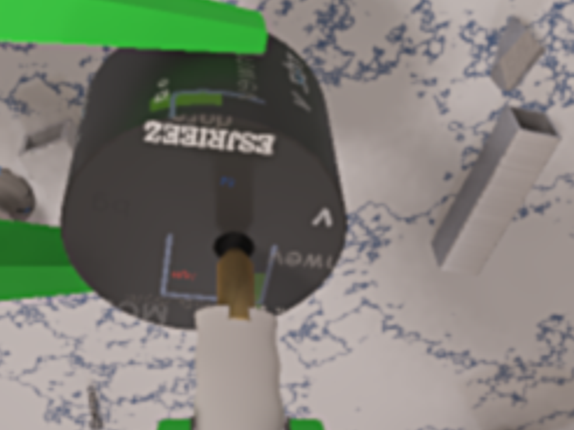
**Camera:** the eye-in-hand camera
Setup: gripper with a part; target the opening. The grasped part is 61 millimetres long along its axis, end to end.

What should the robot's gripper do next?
It's lined up and straight, so push it straight in.
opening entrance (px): (233, 247)
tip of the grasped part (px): (234, 255)
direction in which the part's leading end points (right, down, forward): [-0.01, -0.68, 0.73]
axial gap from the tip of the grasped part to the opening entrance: 2 mm
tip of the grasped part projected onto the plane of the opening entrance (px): (234, 247)
